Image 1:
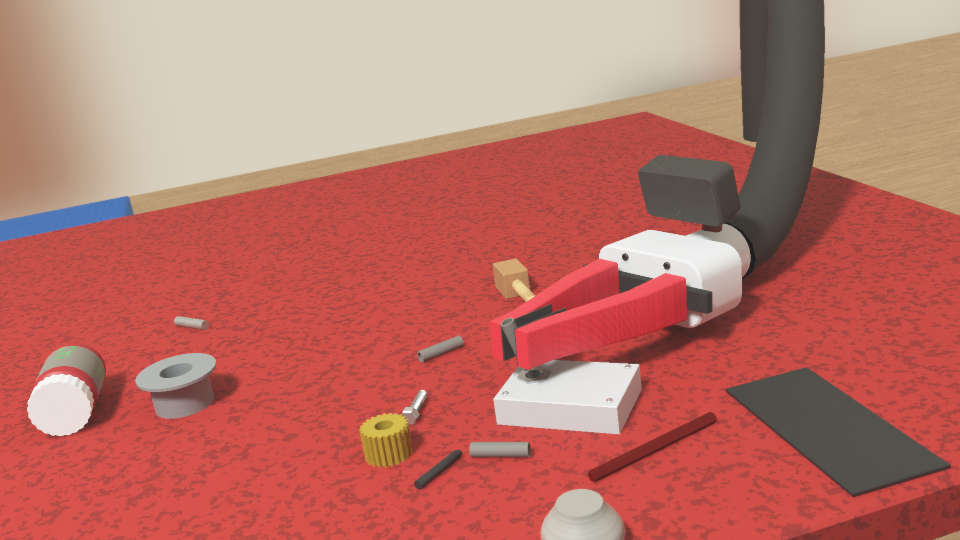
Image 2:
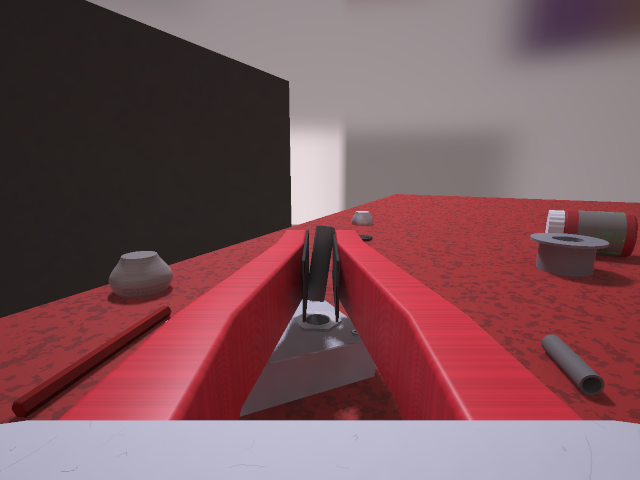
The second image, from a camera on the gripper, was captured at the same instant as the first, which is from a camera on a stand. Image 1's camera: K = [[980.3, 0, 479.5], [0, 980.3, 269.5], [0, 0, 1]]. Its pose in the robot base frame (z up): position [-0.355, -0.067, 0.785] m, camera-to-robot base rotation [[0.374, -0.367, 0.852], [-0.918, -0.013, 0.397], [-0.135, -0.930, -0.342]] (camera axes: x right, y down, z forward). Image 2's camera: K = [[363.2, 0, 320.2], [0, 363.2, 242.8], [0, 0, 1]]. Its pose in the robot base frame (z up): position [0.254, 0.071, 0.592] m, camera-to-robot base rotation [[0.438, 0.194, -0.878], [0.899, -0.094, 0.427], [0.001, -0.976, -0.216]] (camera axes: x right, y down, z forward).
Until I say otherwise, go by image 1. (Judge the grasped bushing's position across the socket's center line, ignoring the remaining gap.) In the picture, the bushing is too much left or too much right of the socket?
Too much left
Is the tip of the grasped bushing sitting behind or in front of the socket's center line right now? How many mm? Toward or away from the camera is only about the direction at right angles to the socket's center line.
in front, 4 mm
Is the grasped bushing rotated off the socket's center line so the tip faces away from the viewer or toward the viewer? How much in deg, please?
away, 3.4 degrees
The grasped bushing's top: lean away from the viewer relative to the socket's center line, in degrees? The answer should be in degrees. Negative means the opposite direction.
-3.4
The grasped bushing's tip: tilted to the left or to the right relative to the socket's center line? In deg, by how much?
right, 16.3 degrees
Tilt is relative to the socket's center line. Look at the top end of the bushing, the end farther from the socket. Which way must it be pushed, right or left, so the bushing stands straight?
Right
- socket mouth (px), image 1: (533, 374)
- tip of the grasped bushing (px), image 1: (528, 366)
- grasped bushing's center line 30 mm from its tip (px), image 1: (508, 324)
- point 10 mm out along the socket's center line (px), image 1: (531, 358)
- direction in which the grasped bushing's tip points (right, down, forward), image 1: [0.41, 0.84, 0.37]
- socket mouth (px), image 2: (317, 319)
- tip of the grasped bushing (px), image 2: (314, 299)
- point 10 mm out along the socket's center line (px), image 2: (317, 296)
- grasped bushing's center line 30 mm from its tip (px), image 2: (324, 230)
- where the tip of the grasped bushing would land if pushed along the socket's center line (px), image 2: (314, 315)
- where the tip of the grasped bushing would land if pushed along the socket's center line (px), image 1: (530, 377)
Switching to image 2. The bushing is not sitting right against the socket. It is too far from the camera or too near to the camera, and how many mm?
Too far from the camera, by 4 mm.
